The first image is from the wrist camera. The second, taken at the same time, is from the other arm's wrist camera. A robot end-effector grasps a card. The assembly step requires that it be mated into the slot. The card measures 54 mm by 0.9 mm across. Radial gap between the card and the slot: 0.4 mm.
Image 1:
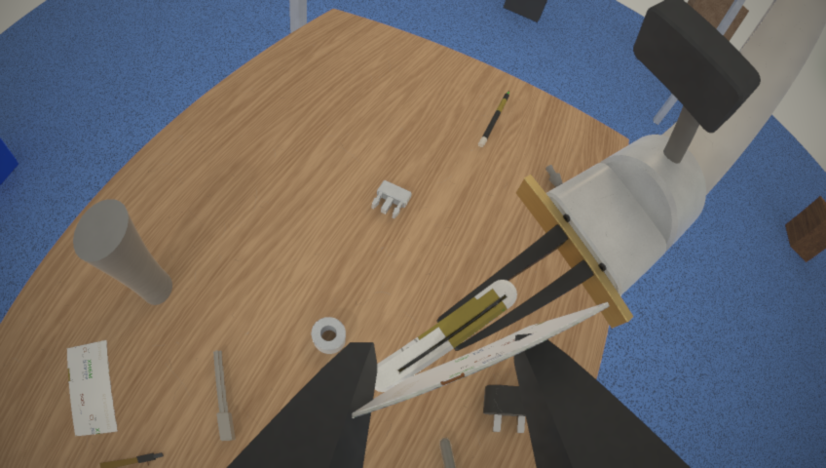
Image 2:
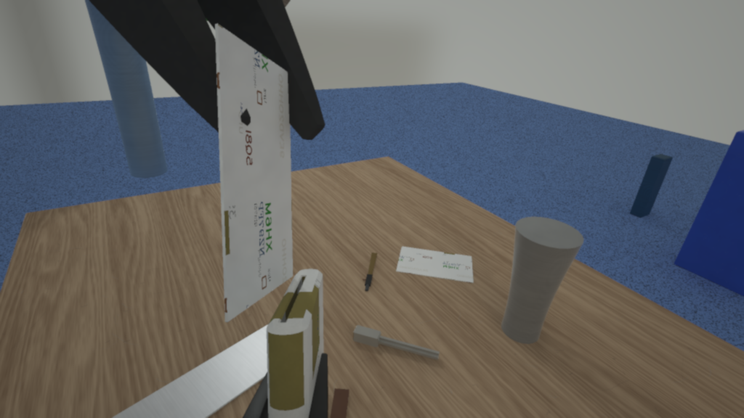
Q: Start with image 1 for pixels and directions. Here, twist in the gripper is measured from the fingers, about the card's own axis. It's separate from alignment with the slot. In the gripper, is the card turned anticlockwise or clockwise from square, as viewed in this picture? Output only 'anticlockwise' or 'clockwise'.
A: anticlockwise

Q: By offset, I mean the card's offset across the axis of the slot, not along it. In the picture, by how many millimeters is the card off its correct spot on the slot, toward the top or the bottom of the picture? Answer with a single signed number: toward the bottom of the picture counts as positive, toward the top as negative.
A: +8 mm

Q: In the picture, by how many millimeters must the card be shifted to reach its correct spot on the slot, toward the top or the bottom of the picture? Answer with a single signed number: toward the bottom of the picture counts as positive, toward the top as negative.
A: -8 mm

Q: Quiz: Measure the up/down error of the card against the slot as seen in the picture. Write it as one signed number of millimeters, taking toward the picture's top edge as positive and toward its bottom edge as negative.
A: -8 mm

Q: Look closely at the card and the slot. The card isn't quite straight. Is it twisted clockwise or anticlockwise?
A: clockwise

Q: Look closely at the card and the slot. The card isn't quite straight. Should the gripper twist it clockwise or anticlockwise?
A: anticlockwise

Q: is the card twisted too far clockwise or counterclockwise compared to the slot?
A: clockwise

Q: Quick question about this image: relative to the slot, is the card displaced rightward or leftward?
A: It's displaced rightward.
